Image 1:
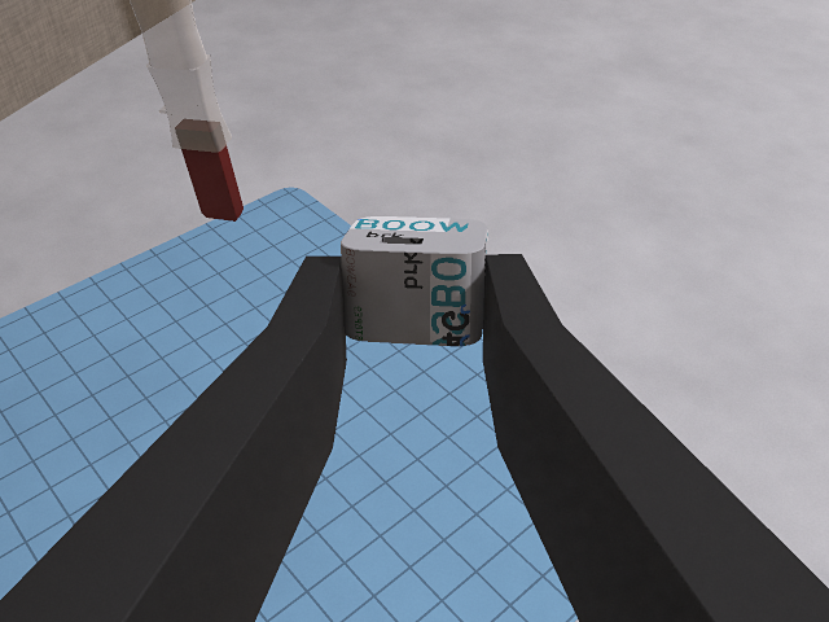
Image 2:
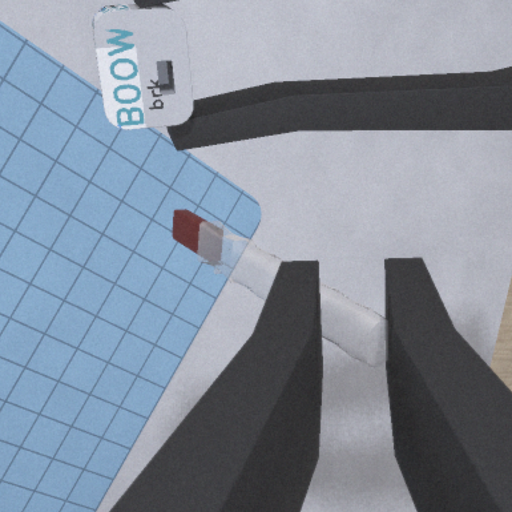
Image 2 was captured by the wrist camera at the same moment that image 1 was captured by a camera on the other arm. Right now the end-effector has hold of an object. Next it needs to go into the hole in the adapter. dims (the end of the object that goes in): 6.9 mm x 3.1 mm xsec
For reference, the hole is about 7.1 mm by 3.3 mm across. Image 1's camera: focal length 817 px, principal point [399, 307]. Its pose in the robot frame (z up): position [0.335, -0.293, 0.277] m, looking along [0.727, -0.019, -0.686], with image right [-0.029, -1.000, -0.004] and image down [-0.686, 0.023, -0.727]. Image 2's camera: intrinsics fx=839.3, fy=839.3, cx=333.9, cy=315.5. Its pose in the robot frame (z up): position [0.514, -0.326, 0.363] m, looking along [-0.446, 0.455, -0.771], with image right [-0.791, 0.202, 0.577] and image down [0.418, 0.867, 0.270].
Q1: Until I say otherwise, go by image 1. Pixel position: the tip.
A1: [223, 215]

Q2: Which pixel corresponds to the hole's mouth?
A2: [401, 240]

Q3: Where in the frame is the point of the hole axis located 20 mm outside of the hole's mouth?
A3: [400, 120]

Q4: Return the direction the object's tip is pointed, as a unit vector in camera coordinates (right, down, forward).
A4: [0.09, 0.73, 0.68]

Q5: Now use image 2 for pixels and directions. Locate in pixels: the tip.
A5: [178, 223]

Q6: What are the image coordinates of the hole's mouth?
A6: [165, 77]

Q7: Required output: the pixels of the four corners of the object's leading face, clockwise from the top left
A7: [173, 210], [184, 210], [182, 235], [172, 235]

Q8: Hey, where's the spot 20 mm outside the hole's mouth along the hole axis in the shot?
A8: [175, 93]

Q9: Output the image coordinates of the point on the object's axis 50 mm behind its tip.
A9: [302, 297]

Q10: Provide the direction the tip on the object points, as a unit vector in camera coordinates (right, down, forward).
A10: [-0.58, -0.35, 0.73]

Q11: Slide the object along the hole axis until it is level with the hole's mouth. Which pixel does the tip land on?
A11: [176, 218]

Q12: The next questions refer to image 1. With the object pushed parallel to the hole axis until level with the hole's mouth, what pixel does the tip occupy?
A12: [225, 232]

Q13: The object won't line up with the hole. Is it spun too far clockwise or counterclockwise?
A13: It's spun 10.1° too far clockwise.

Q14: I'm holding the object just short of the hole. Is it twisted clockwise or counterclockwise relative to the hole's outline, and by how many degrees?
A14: Clockwise, 10.1 degrees.

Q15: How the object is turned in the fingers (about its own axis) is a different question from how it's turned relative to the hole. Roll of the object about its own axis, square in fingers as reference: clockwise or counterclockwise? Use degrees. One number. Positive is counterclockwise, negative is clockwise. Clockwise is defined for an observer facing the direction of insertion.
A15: -11.2

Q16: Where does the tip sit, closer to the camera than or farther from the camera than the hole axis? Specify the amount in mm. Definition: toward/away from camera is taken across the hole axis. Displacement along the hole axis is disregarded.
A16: Farther, 9 mm

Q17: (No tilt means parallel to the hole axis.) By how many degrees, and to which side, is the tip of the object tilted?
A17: 6.8° to the right

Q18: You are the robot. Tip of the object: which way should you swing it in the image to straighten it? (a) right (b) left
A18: b

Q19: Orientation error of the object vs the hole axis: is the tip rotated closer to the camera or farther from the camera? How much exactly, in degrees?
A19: Farther, 19.0°

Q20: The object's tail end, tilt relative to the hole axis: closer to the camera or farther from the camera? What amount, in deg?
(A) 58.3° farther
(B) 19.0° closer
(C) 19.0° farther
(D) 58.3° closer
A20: B

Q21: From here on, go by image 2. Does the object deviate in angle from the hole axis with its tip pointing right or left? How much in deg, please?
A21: Left, 20.1°

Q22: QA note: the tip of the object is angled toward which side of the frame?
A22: Left
